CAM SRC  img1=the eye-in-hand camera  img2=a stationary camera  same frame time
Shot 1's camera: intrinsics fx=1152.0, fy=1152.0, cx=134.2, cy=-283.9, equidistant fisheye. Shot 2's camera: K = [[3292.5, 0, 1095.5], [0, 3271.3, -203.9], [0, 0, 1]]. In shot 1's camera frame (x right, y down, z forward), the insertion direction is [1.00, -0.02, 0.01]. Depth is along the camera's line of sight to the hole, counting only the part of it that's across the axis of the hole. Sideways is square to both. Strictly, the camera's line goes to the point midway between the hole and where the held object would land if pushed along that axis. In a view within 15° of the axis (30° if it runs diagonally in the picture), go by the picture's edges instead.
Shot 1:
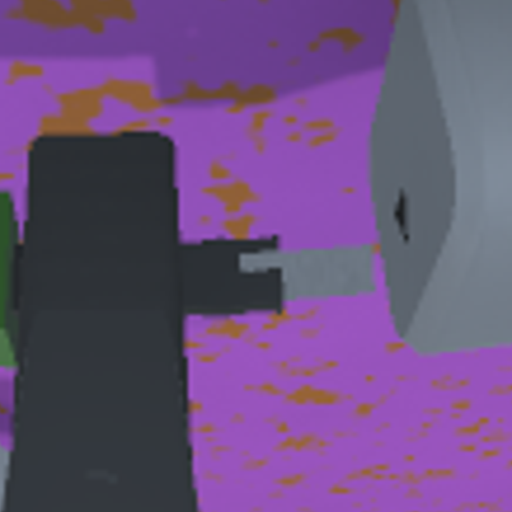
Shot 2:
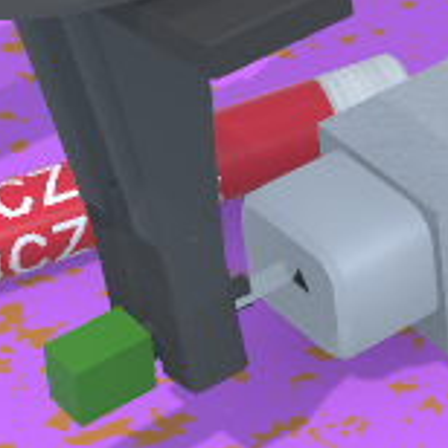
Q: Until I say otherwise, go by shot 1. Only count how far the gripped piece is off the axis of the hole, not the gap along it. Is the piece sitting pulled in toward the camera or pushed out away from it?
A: Pulled in toward the camera, 2 mm.
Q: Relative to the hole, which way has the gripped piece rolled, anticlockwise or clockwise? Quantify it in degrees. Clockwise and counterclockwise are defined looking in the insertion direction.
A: Can't tell exactly from this view: somewhere between 9° clockwise and 22° anticlockwise. I'd look again from closer, or from another side.
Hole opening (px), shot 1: (402, 214)
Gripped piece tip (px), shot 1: (371, 267)
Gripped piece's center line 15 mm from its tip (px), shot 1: (165, 279)
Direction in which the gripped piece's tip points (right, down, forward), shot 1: [1.00, -0.02, 0.01]
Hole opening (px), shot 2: (300, 281)
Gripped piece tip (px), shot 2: (283, 269)
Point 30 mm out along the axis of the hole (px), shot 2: (133, 370)
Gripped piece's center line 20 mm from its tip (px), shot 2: (172, 328)
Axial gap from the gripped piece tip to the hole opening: 0.003 m
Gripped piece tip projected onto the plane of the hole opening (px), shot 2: (299, 261)
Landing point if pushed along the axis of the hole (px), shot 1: (410, 263)
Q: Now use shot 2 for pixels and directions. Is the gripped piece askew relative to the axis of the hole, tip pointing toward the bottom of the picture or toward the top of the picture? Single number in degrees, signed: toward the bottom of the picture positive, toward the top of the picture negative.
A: 0
